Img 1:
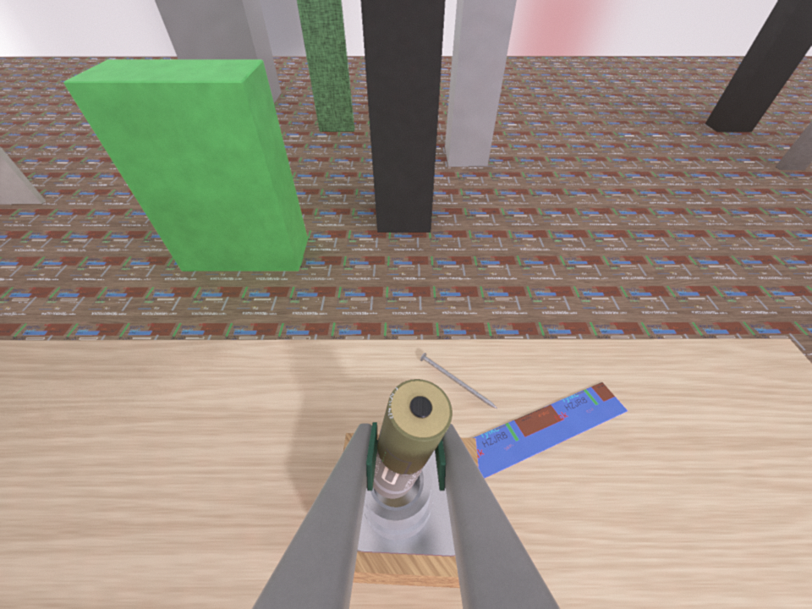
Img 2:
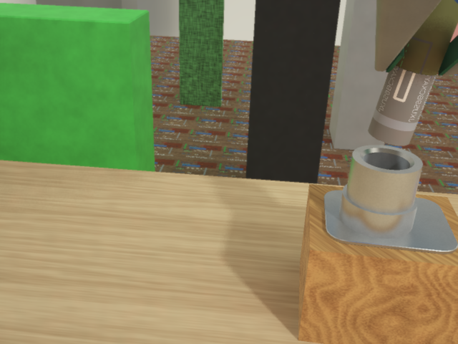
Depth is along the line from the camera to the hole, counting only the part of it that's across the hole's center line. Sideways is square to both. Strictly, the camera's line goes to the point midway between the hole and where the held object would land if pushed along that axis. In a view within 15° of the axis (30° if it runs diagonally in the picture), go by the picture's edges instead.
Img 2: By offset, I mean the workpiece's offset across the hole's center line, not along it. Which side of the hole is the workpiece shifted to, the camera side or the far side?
The camera side, 1 mm.

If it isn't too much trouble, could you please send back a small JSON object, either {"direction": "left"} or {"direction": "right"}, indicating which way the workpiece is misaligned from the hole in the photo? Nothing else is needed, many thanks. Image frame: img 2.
{"direction": "left"}

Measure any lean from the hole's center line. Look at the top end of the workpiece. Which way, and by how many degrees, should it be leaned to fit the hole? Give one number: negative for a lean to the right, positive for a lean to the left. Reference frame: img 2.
+9°

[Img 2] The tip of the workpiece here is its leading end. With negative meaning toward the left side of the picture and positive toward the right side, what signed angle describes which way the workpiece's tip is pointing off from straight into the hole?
-9°

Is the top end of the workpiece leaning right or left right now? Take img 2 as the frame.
Right
